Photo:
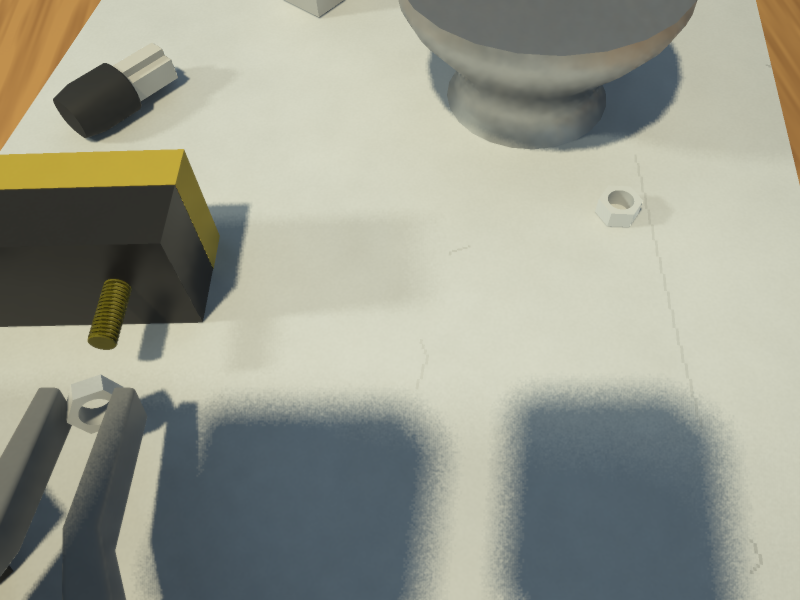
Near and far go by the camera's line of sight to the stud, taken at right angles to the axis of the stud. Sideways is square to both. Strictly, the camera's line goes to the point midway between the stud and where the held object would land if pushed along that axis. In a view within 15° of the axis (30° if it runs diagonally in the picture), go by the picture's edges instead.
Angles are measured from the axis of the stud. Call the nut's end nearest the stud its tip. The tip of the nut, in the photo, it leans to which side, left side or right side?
left
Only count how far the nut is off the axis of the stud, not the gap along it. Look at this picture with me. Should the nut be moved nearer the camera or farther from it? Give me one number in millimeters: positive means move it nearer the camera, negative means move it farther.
-0.9 mm
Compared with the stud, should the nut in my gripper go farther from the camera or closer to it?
It should go farther from the camera.
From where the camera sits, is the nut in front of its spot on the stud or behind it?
in front
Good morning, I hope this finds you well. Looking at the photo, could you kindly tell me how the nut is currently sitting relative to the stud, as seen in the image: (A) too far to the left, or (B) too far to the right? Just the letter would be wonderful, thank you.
B
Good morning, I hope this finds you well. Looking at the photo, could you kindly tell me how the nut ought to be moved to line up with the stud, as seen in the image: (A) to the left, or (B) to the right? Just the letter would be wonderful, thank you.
A
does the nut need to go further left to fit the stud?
yes
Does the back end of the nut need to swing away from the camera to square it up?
Yes
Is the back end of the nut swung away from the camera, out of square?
No
